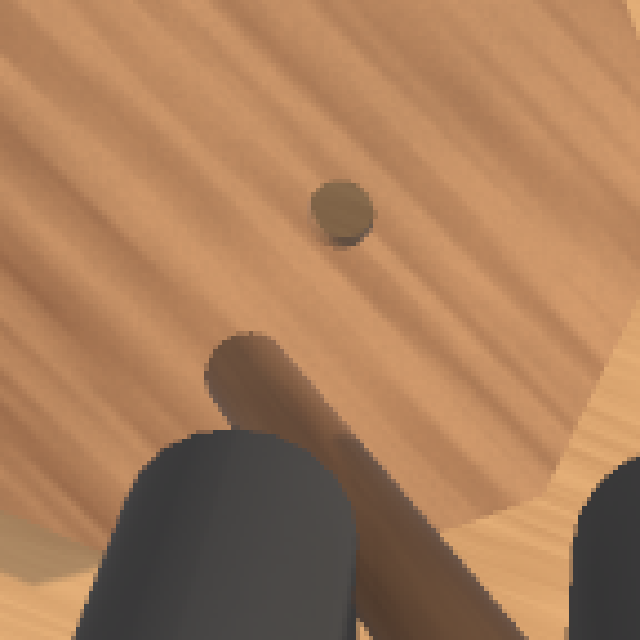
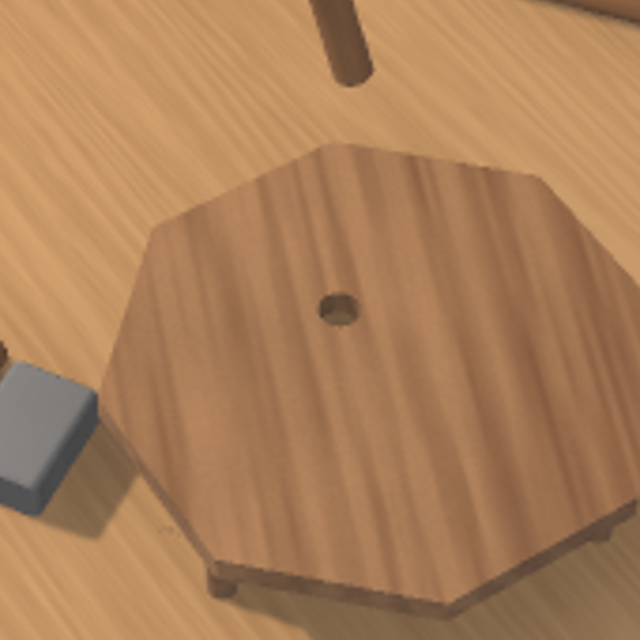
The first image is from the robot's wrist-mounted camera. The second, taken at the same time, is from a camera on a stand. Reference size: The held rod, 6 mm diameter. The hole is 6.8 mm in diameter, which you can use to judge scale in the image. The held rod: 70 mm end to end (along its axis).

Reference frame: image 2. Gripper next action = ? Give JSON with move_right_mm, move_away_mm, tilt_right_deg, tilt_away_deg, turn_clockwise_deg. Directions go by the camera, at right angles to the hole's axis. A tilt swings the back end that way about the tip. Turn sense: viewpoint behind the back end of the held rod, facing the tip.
{"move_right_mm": -1.3, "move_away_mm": 2.6, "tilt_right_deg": 16, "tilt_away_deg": -12, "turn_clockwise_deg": 0}
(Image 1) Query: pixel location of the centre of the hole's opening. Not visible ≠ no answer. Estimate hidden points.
x=340, y=214
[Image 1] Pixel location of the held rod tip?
x=244, y=370
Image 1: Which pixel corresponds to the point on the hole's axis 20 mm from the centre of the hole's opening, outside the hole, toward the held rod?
x=324, y=263
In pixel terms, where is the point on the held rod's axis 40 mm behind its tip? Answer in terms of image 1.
x=424, y=609
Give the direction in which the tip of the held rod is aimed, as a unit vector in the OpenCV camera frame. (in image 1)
[-0.29, -0.27, 0.92]
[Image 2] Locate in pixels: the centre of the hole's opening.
x=339, y=309
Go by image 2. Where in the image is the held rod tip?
x=355, y=77
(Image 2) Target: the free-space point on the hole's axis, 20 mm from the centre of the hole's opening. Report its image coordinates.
x=341, y=229
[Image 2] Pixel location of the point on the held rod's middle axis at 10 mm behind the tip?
x=337, y=21
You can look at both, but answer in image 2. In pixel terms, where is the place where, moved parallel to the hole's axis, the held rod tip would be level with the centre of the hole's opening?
x=347, y=322
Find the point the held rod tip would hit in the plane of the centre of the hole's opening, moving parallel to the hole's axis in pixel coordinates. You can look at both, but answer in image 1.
x=315, y=199
